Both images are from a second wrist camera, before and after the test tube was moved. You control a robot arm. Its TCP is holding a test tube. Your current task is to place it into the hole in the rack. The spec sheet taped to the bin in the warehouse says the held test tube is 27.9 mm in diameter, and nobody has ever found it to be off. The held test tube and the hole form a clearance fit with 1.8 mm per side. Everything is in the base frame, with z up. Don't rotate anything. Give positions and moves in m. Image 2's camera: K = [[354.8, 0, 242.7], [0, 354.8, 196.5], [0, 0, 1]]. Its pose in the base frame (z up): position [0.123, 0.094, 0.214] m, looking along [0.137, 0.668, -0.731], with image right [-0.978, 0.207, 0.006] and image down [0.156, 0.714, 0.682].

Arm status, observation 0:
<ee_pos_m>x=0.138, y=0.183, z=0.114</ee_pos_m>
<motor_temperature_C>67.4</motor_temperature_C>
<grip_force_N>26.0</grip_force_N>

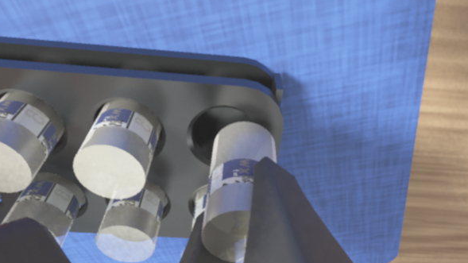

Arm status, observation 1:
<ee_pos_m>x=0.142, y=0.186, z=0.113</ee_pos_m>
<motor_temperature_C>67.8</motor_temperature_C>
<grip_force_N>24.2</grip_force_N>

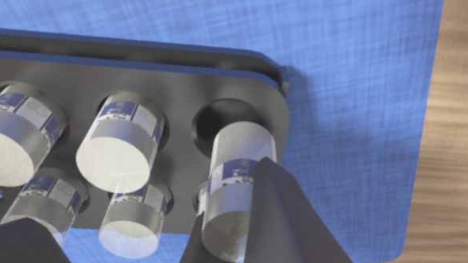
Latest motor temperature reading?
67.8 C
